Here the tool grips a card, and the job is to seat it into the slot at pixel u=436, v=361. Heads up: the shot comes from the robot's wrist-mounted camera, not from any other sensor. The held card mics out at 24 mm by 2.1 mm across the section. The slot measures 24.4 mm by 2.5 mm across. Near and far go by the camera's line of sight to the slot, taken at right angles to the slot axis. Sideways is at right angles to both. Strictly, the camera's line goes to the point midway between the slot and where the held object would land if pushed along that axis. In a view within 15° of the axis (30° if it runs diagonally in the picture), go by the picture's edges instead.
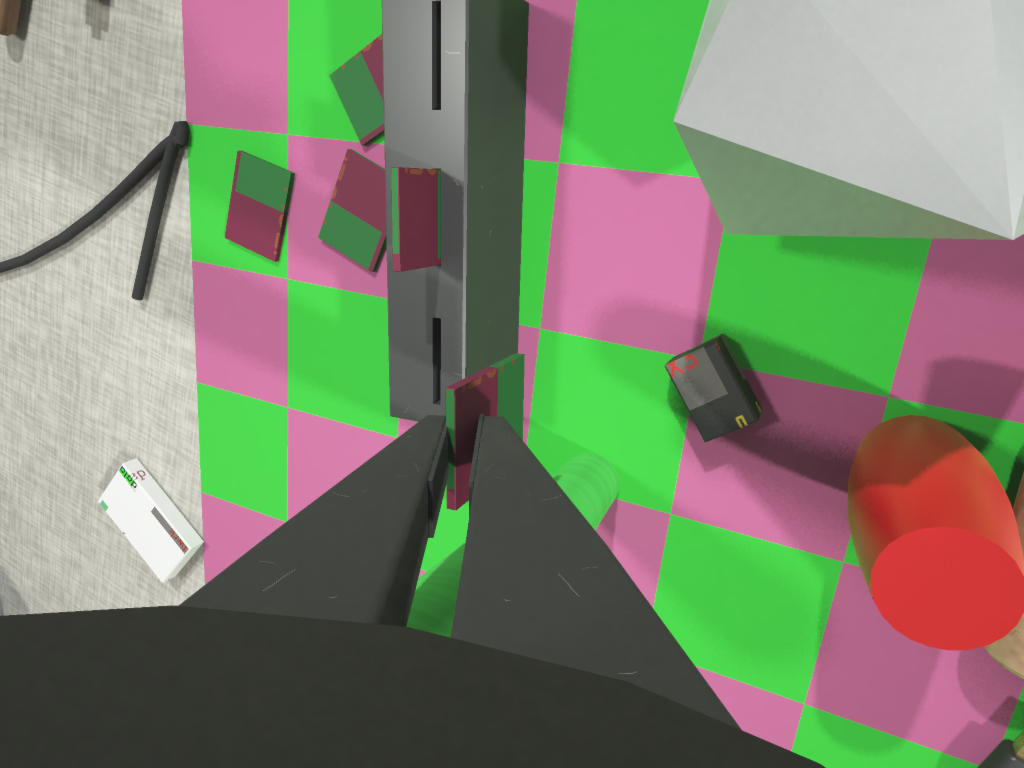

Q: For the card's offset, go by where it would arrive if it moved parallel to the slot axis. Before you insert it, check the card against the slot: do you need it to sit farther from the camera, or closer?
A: Farther
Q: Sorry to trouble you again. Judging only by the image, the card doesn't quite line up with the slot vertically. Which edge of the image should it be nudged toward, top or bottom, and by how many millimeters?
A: Top, 18.9 mm
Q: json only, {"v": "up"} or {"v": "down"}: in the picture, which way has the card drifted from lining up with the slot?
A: {"v": "down"}
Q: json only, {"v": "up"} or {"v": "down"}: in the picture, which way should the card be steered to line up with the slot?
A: {"v": "up"}
